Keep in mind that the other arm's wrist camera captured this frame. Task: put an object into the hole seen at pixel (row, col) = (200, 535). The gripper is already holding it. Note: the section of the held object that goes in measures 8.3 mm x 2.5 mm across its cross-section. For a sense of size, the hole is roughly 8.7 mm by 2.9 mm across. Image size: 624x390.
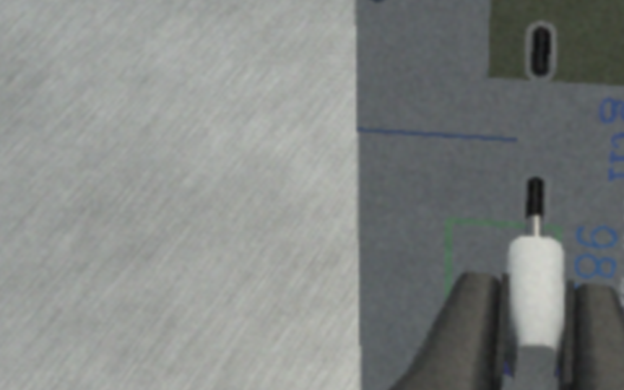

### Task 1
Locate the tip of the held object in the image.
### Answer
(533, 237)

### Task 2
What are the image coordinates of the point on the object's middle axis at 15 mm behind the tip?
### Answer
(534, 302)

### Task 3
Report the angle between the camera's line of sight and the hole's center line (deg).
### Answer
33

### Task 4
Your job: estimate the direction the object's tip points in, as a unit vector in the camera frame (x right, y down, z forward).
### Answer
[0.04, -0.54, 0.84]

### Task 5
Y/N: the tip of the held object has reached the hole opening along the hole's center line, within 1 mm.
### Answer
no

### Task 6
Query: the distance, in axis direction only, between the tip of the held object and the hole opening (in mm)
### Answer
27

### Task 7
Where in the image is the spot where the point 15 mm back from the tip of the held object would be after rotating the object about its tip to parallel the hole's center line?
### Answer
(525, 298)

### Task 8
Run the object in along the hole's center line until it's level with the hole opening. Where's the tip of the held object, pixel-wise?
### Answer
(545, 141)

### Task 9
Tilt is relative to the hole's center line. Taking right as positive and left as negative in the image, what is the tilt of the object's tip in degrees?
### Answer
-5°

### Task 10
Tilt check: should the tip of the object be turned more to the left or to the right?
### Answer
right

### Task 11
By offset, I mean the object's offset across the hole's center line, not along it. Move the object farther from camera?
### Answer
Yes

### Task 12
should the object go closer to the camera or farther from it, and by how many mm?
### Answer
farther from the camera, 11 mm

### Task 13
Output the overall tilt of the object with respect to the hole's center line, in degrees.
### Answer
5
